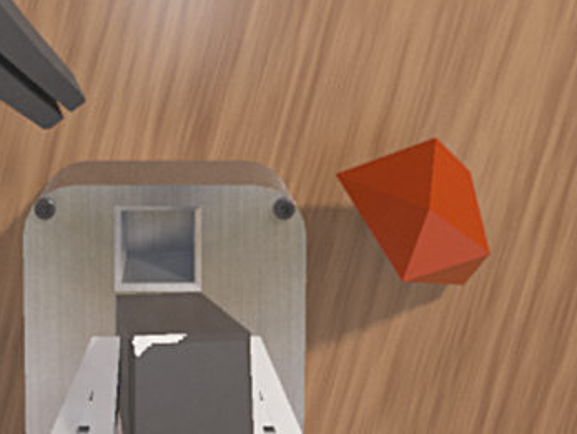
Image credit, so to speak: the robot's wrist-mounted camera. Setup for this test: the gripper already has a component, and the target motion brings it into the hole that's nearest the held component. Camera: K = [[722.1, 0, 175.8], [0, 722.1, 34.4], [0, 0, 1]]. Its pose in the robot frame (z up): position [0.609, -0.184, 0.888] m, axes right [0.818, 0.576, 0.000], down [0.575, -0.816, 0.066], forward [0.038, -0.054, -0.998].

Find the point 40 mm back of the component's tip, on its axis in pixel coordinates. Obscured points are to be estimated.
(187, 394)
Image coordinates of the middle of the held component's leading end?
(158, 337)
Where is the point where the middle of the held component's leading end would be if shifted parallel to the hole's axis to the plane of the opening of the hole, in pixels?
(162, 252)
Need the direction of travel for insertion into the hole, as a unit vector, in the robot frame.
[0.00, 0.00, -1.00]
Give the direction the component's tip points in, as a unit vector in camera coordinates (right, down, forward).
[-0.12, 0.22, 0.97]
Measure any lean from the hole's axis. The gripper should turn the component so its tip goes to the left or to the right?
So the tip goes to the right.
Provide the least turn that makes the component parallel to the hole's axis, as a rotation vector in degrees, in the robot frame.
[18, 4, 0]
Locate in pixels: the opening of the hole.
(157, 249)
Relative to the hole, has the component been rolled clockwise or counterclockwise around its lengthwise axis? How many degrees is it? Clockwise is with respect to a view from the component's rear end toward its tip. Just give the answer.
0°
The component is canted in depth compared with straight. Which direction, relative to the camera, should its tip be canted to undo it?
Toward the camera
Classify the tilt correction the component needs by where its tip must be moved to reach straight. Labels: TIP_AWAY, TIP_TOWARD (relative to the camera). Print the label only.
TIP_TOWARD
